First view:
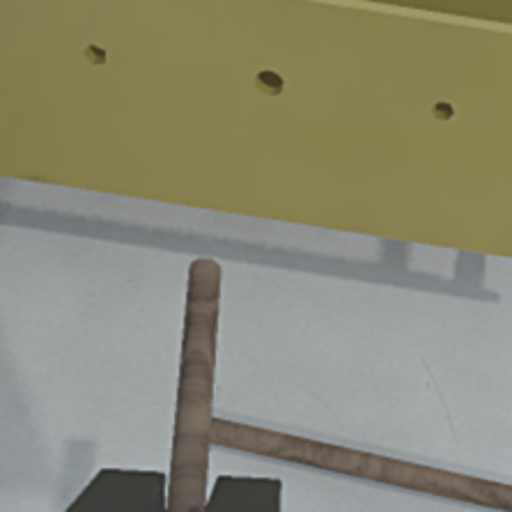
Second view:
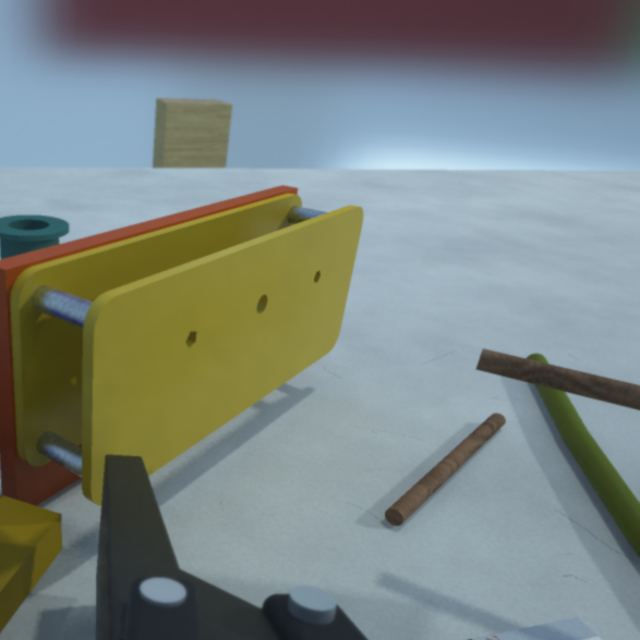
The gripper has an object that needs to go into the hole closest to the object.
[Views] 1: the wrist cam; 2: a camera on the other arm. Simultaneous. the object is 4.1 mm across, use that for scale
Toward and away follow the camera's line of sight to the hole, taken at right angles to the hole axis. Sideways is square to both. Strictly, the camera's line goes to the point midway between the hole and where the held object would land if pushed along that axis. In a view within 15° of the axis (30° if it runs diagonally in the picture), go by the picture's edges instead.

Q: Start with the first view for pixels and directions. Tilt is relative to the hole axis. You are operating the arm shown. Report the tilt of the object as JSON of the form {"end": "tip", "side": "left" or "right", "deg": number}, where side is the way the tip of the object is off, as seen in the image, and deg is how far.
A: {"end": "tip", "side": "left", "deg": 9.4}
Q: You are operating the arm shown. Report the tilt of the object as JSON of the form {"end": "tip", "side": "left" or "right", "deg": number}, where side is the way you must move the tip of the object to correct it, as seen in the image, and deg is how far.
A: {"end": "tip", "side": "right", "deg": 9.4}
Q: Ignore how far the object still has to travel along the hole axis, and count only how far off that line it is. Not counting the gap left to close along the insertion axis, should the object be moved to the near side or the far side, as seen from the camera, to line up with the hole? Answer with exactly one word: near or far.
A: far
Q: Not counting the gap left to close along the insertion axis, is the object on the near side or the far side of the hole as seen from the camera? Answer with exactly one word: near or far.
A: near
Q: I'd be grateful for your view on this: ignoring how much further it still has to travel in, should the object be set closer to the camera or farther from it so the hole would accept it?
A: farther
